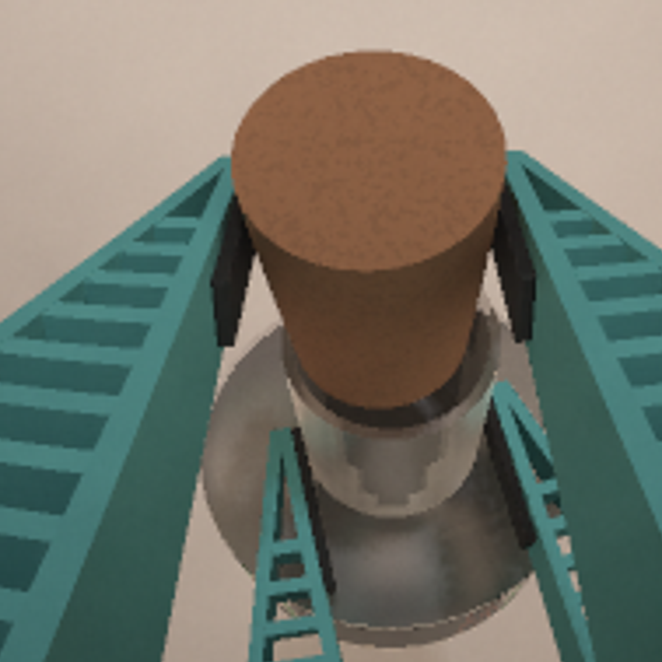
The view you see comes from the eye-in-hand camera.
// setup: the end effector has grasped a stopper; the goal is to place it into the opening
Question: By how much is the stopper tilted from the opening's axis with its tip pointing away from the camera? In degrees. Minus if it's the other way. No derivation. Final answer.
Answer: 0.6

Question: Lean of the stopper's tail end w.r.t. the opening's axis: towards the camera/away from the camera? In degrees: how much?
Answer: towards, 0.6 deg

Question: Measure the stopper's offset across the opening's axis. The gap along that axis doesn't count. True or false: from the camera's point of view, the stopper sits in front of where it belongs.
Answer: False

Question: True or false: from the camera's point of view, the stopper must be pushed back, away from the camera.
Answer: False

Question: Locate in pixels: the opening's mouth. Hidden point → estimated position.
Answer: [391, 339]

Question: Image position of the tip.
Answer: [380, 329]

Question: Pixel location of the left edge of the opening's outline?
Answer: [293, 340]

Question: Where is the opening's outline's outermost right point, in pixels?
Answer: [489, 335]

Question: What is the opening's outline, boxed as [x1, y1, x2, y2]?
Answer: [293, 257, 489, 428]

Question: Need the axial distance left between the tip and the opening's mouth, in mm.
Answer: 0.4 mm

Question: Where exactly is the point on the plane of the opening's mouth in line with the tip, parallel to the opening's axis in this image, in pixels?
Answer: [380, 330]

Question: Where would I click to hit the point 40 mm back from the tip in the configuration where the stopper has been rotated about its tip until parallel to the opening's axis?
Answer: [375, 162]
